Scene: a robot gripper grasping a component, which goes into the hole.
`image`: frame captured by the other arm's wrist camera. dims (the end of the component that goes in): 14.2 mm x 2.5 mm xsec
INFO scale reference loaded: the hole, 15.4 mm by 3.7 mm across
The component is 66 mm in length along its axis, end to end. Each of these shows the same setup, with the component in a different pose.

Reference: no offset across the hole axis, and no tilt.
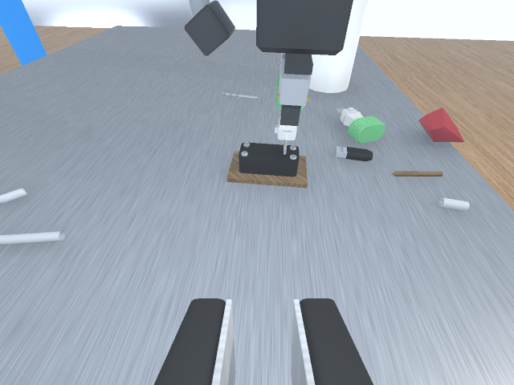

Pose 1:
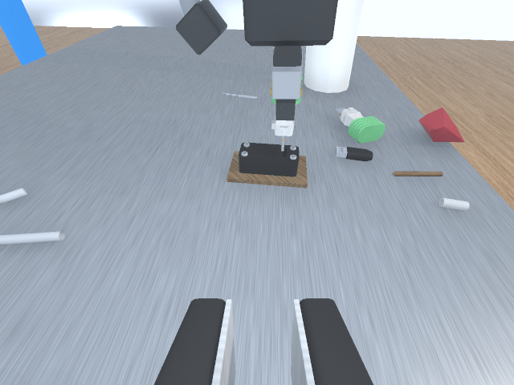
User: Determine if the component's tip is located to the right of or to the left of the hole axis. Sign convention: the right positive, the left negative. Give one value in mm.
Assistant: -2

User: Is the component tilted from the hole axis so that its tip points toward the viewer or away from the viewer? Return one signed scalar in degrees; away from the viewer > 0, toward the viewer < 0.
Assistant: 0.0

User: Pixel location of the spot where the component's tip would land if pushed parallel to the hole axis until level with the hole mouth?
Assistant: [282, 152]

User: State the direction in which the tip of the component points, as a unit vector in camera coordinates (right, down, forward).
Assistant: [0.01, 0.76, 0.65]
